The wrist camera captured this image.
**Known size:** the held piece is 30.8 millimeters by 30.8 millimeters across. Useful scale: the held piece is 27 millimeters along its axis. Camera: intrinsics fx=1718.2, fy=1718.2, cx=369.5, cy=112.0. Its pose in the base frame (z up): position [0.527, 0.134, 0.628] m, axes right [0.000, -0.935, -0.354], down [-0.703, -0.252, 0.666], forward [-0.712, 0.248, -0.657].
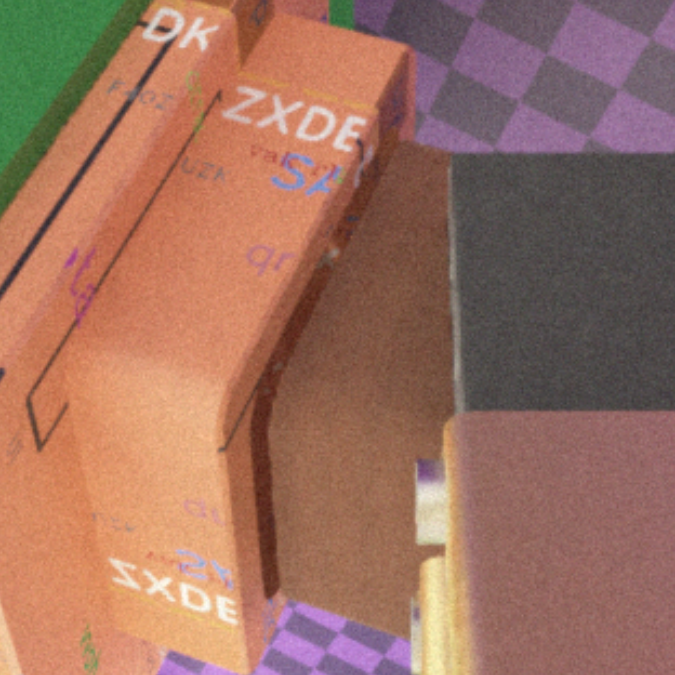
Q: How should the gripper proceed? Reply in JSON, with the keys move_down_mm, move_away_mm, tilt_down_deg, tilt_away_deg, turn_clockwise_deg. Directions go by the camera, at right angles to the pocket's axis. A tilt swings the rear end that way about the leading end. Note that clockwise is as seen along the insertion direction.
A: {"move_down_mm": -0.1, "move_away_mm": -0.3, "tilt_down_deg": 0, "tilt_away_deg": 0, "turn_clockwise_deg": 0}
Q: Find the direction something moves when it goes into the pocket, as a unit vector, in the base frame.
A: [0.00, 1.00, 0.00]
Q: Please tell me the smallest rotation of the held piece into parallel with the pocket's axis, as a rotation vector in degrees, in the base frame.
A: [0, 0, 0]
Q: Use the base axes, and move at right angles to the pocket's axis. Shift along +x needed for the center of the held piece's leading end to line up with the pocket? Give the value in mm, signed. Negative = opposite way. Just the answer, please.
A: 0.3
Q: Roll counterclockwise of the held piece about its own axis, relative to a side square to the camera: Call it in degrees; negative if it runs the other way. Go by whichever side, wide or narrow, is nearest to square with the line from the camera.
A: -34
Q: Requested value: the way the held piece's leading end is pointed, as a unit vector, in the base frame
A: [0.00, 1.00, 0.00]
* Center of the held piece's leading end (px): (345, 368)
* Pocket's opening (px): (332, 363)
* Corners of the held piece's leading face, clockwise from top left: (410, 117), (405, 341), (281, 616), (265, 404)
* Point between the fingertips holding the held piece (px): (551, 344)
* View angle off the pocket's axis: 77 degrees
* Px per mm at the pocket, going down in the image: 12.1
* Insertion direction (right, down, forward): [-0.94, -0.25, 0.25]
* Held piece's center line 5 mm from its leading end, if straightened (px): (401, 385)
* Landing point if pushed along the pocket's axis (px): (333, 364)
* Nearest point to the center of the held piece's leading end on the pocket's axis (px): (344, 367)
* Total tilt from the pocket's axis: 0 degrees
